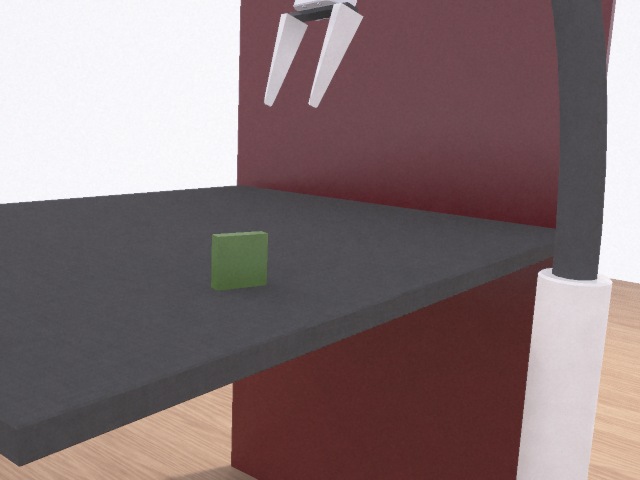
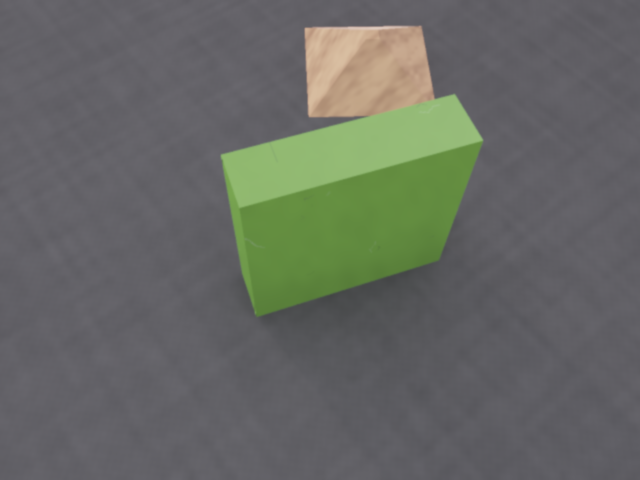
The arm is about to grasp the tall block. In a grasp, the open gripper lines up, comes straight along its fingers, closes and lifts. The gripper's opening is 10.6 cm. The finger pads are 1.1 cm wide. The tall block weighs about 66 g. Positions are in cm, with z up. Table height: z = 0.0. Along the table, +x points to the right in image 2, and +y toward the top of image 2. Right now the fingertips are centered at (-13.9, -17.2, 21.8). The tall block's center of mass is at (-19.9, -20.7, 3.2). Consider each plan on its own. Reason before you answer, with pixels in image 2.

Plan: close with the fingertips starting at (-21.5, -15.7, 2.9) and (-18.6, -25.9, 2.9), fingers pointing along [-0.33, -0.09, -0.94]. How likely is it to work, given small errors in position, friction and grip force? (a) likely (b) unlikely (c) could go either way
Open fingertips: (295, 98) and (397, 387)
Their height above the table: 2.9 cm
Way in: clear.
The fingers overlap it by 4.0 cm from their tips.
Width at the pads: 1.8 cm
Once gripped, the pads press on it head-on.
Weight: about 66 g
Center of mass: (346, 215)
The pads can hold that.
Answer: a

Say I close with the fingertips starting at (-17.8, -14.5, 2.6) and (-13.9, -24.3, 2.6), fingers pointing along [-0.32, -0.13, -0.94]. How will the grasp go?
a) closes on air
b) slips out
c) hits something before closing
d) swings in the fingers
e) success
Open fingertips: (398, 81) and (558, 338)
Their height above the table: 2.6 cm
Way in: clear.
Between the pads: nothing. They close 0.4 cm to the side of it.
Answer: a
